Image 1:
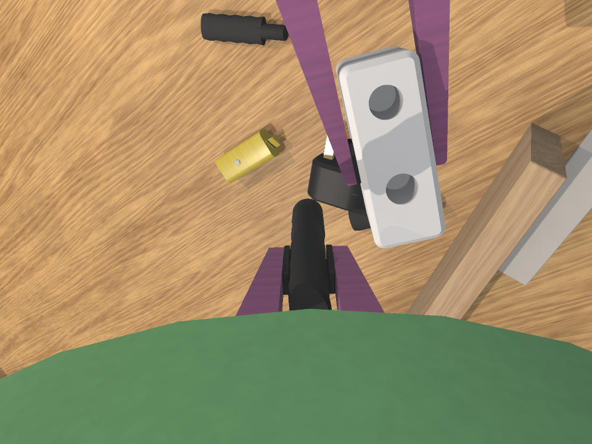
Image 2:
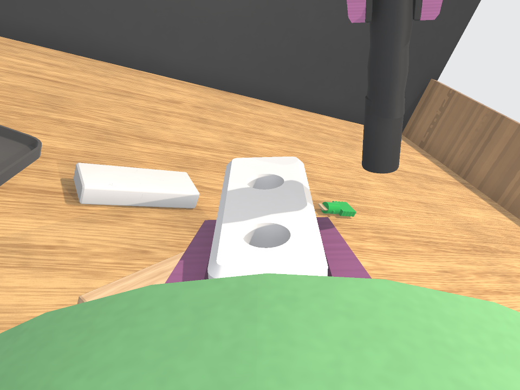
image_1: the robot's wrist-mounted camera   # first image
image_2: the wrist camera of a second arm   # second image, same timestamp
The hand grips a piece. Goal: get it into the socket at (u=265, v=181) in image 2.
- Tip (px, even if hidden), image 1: (307, 212)
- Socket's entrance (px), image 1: (402, 189)
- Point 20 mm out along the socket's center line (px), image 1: (413, 211)
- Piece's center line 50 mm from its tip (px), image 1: (309, 289)
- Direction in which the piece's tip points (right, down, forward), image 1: [0.01, -0.37, 0.93]
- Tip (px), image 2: (380, 166)
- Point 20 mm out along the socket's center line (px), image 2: (263, 109)
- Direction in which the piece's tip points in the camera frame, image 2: [0.05, 0.90, 0.44]
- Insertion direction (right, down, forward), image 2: [0.03, 0.90, 0.44]
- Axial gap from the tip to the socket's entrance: 4 mm
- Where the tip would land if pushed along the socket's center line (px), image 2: (378, 179)
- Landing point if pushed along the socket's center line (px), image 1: (307, 208)

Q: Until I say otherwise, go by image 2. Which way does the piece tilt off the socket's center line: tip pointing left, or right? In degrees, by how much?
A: Right, 1.4°

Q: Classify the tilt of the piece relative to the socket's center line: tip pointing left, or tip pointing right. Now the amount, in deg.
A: Right, 1.4°

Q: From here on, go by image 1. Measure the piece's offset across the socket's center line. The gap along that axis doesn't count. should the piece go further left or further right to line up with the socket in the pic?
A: further right

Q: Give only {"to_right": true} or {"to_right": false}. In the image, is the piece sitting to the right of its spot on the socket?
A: {"to_right": false}
